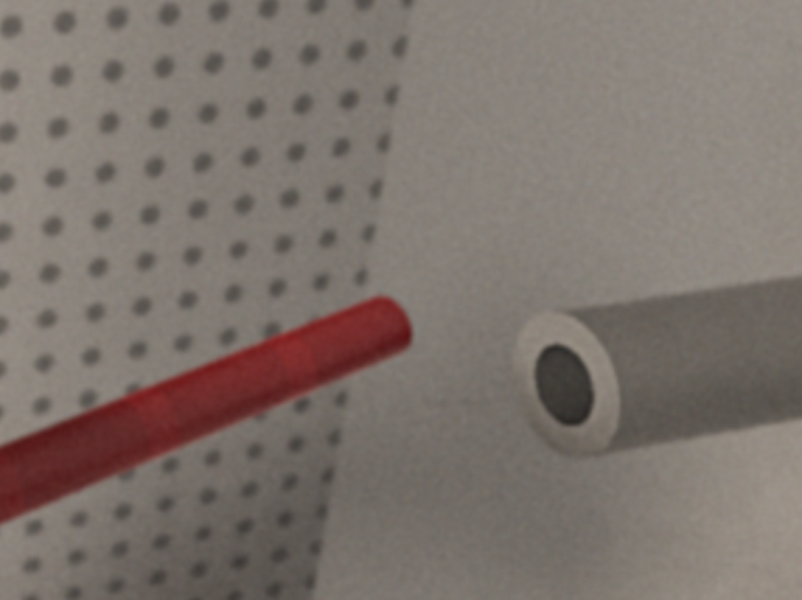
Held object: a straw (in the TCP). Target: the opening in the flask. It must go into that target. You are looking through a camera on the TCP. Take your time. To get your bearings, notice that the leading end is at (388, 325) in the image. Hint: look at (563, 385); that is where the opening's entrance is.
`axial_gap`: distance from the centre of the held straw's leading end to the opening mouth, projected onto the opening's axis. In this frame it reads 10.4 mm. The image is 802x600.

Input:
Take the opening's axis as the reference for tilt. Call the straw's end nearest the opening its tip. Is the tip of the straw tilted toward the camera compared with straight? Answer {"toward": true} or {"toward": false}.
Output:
{"toward": false}

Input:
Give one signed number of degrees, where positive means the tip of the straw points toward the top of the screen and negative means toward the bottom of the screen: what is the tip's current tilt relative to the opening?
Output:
11

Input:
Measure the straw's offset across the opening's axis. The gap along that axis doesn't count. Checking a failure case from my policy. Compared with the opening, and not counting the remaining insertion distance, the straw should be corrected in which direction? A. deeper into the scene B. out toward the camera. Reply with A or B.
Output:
B

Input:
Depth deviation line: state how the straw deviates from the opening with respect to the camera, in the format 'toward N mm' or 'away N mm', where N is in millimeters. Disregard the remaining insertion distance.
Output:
away 5.9 mm

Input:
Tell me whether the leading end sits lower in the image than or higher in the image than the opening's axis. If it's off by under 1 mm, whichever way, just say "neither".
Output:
higher

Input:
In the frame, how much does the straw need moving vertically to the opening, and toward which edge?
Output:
6.8 mm, toward the bottom edge
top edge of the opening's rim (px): (553, 344)
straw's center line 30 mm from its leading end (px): (91, 447)
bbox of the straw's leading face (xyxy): [364, 295, 412, 355]
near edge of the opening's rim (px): (592, 381)
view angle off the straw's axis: 48°
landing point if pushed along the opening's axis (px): (495, 309)
